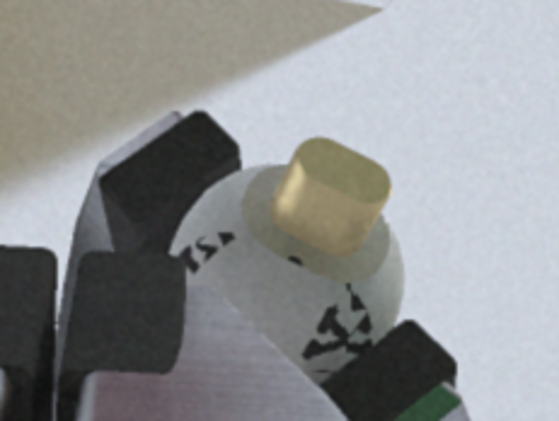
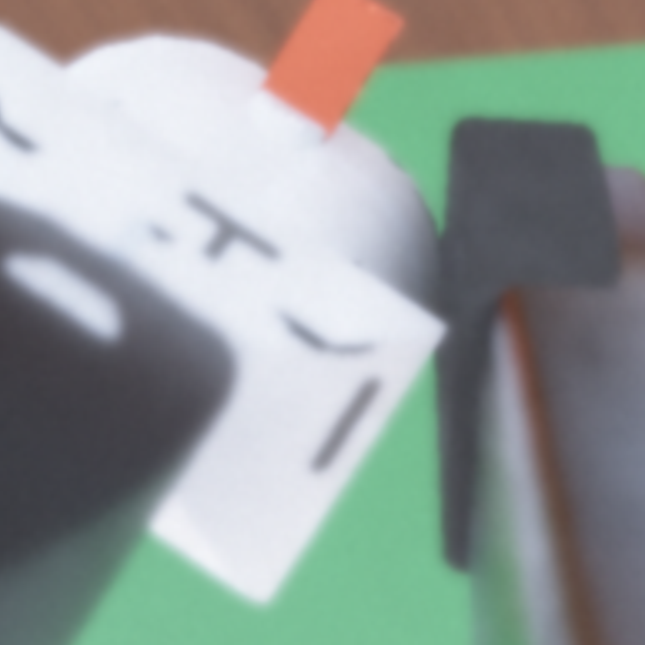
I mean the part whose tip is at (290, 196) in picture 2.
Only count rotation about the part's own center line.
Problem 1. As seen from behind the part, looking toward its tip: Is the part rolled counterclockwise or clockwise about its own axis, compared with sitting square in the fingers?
clockwise
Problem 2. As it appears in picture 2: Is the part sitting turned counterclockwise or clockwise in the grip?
clockwise
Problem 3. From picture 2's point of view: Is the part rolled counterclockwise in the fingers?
no
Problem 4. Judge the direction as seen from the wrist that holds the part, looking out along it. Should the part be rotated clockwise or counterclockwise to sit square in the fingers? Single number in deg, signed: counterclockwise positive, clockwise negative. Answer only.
29
